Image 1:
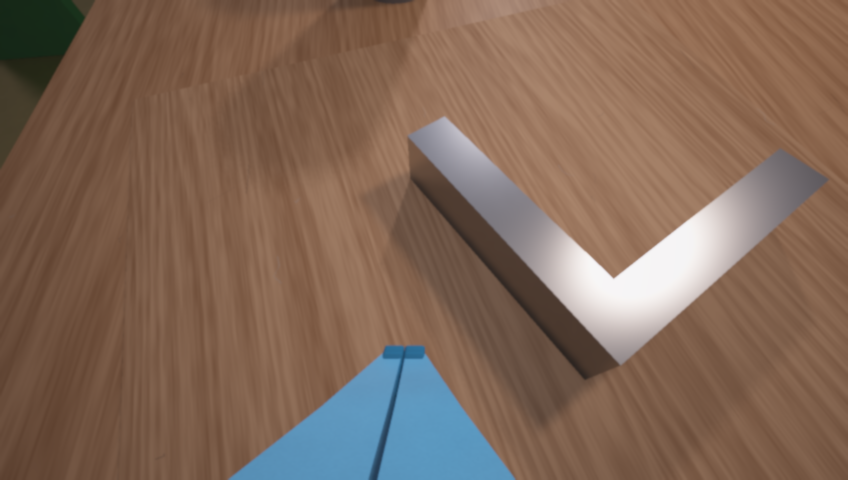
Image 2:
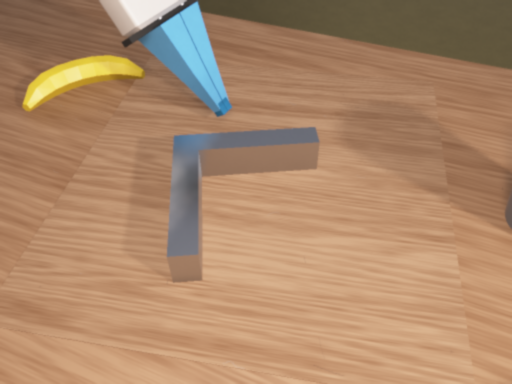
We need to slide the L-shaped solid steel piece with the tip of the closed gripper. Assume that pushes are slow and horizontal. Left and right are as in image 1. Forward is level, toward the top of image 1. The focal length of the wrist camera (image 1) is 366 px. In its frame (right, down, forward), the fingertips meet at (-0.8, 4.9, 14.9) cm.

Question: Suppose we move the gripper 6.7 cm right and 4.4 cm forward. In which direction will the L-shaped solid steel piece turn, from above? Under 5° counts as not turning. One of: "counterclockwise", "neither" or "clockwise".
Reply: neither
